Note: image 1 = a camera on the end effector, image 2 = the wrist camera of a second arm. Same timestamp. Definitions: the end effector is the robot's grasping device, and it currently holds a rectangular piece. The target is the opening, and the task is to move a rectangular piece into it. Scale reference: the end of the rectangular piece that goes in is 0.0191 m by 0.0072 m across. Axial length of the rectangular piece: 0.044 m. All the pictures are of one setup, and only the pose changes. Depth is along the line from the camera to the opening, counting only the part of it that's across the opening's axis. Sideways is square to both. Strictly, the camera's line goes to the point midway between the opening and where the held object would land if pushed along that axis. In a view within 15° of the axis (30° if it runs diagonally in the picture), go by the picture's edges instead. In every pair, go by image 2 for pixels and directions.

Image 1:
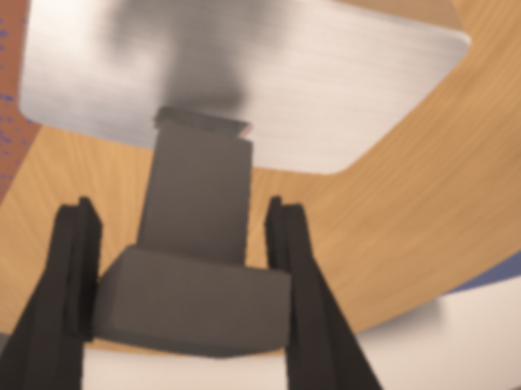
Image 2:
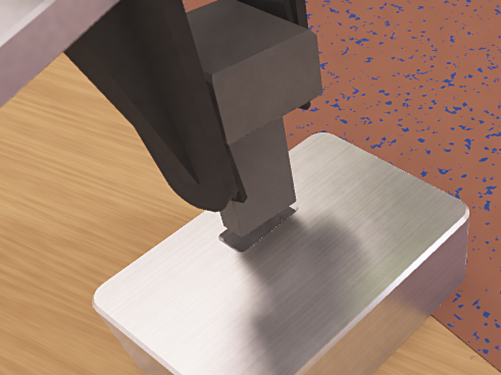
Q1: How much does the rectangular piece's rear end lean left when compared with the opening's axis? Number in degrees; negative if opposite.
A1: -4
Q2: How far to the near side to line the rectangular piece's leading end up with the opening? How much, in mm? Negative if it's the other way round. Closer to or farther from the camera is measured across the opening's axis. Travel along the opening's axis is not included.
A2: -2.0
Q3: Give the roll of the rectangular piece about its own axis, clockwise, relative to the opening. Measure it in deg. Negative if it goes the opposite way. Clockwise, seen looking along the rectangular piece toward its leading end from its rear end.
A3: -1
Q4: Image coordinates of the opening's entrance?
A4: (259, 222)

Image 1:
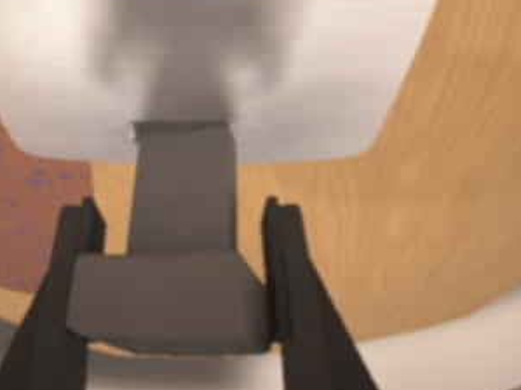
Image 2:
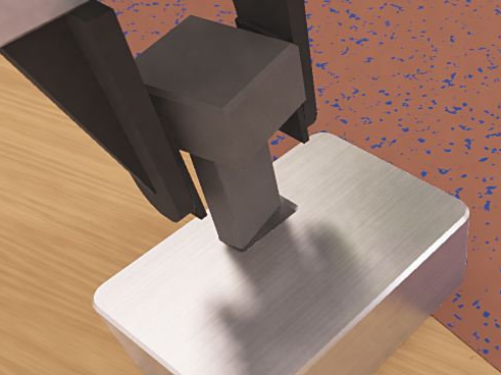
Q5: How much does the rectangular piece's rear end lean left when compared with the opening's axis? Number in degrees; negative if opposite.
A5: -2
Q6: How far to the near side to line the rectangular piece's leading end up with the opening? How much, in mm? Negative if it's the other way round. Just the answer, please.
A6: 0.0
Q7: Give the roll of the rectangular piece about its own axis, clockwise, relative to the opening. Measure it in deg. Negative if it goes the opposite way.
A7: -15
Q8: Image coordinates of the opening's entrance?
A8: (259, 222)

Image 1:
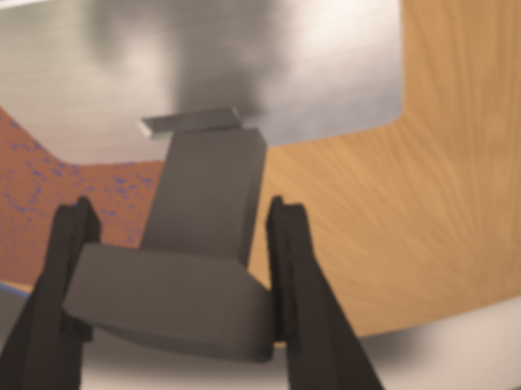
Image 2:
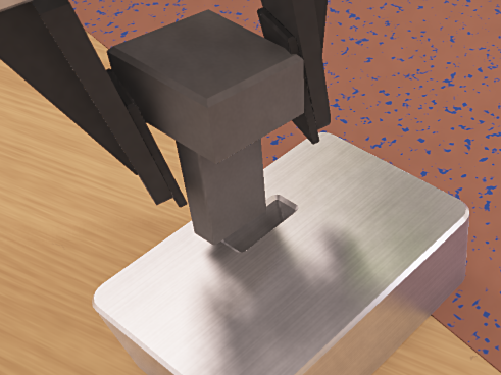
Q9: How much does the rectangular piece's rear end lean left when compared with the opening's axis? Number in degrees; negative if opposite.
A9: -10
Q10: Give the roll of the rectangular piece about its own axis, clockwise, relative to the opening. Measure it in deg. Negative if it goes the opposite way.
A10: -4
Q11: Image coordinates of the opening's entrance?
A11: (259, 222)
